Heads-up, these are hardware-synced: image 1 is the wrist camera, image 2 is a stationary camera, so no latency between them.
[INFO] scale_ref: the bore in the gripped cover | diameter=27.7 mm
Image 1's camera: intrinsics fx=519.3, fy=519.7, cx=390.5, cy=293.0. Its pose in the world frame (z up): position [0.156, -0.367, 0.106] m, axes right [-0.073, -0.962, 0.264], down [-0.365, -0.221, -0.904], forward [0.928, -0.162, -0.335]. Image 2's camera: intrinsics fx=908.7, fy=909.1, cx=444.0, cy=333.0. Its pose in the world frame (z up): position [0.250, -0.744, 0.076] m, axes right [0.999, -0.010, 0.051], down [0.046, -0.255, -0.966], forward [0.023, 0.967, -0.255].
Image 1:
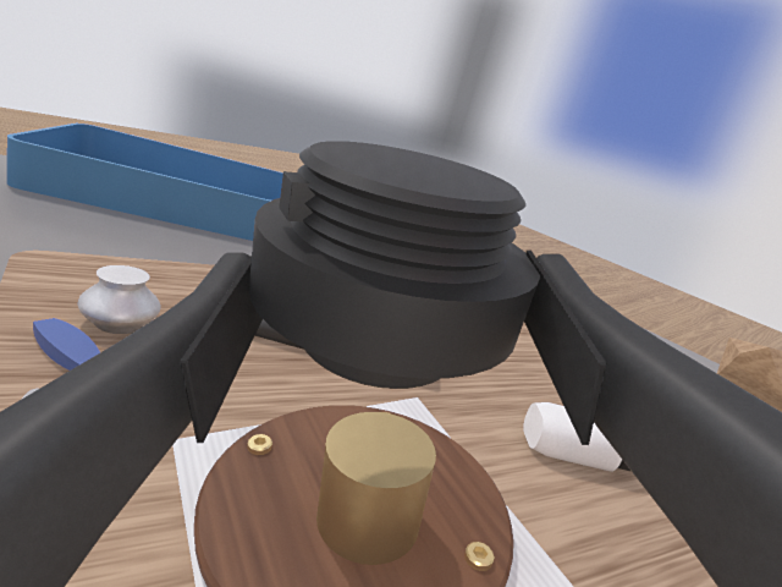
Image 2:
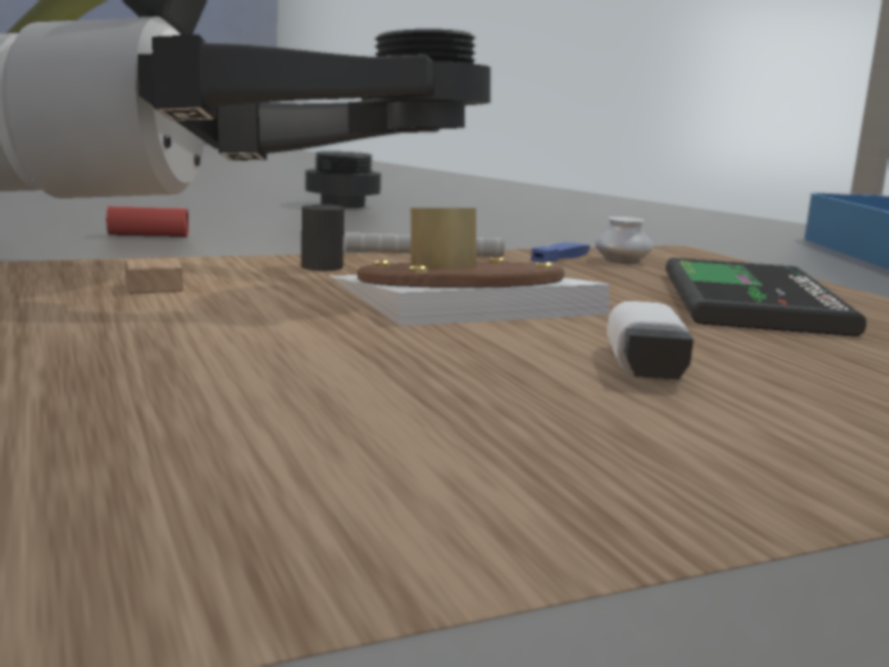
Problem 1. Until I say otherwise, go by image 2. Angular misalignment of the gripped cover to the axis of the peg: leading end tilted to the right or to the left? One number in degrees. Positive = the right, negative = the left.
1
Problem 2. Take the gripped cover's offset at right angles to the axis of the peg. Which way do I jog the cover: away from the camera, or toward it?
toward
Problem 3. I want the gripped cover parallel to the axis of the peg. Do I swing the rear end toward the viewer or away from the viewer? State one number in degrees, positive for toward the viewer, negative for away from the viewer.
-3
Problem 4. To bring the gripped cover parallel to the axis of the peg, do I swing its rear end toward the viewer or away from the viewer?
away
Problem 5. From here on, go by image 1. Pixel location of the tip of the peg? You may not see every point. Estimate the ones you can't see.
[381, 446]
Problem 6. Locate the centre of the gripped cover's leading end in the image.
[376, 343]
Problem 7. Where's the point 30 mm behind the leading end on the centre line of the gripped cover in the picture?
[409, 194]
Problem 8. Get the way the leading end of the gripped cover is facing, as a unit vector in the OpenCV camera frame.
[-0.20, 0.89, 0.40]
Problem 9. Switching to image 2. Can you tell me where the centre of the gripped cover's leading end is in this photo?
[426, 128]
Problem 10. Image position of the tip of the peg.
[443, 207]
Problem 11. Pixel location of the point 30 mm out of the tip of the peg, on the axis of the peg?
[443, 128]
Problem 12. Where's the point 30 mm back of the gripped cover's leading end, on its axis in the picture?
[425, 48]
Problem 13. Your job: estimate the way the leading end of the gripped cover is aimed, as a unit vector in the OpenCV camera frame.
[0.01, 0.98, 0.19]
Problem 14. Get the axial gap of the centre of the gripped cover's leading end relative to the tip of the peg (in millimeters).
30.5 mm
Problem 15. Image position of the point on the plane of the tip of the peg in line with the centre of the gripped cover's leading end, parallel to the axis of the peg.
[426, 207]
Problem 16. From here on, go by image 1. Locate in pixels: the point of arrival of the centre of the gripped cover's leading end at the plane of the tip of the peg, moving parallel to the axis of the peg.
[357, 464]
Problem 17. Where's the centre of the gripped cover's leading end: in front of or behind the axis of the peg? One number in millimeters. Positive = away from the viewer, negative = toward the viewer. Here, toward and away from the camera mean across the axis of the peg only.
-7.0
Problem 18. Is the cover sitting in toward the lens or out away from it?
in
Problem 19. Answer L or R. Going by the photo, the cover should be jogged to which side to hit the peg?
R
